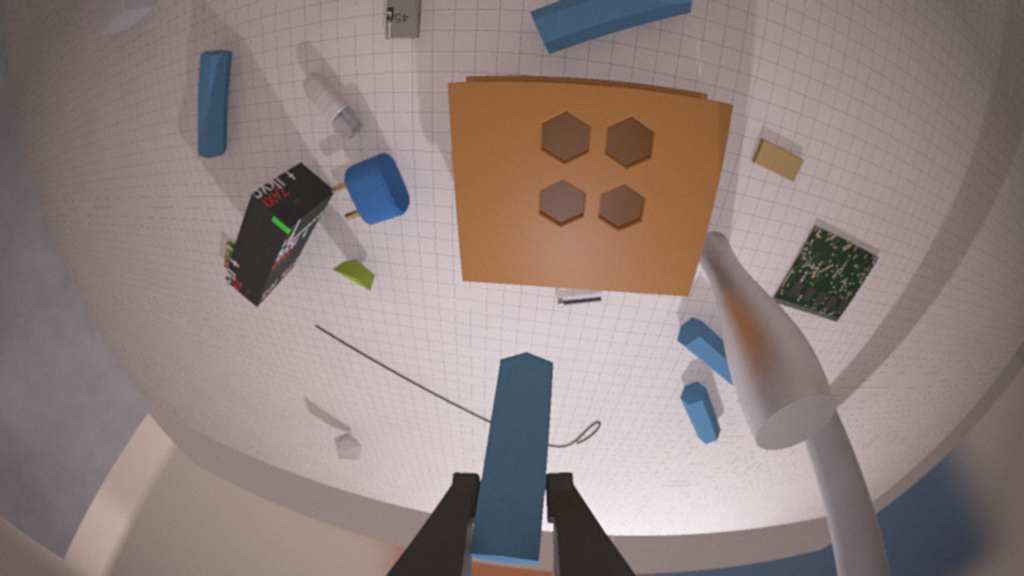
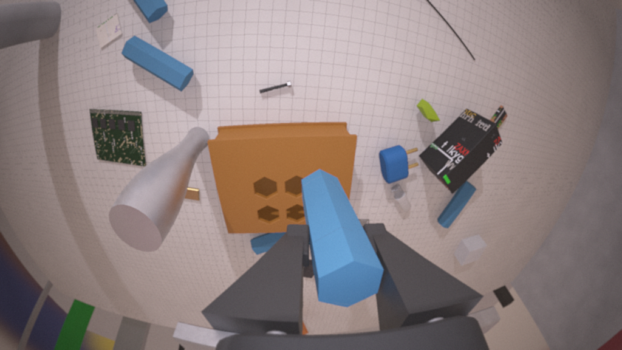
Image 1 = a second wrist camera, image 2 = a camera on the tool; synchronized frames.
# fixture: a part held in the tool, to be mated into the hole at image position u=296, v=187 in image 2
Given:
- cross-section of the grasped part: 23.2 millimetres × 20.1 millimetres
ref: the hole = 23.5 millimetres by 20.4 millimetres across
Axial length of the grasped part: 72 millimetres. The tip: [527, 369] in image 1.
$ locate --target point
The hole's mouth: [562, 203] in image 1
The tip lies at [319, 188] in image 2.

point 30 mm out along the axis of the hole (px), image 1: [561, 233]
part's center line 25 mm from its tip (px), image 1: [520, 427]
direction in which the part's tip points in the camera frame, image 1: [0.11, -0.69, 0.71]
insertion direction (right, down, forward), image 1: [0.12, -0.58, 0.80]
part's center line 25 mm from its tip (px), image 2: [326, 210]
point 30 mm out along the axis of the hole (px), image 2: [299, 208]
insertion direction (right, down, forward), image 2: [-0.11, -0.51, 0.85]
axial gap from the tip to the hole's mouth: 63.9 mm
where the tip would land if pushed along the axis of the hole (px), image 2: [308, 143]
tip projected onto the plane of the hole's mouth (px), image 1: [538, 276]

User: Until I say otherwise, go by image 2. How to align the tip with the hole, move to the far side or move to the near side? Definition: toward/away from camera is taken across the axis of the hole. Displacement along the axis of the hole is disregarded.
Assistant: far side

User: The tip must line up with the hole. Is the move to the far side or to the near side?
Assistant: far side

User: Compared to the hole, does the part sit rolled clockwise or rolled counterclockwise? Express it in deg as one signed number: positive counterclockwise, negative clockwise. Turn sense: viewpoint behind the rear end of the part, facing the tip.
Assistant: 1

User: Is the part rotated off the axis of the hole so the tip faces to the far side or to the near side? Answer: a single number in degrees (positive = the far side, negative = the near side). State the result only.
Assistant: 8

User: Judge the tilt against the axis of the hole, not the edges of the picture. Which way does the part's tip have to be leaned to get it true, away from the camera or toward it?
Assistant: Toward

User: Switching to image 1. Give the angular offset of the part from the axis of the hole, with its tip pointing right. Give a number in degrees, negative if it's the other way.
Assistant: -1
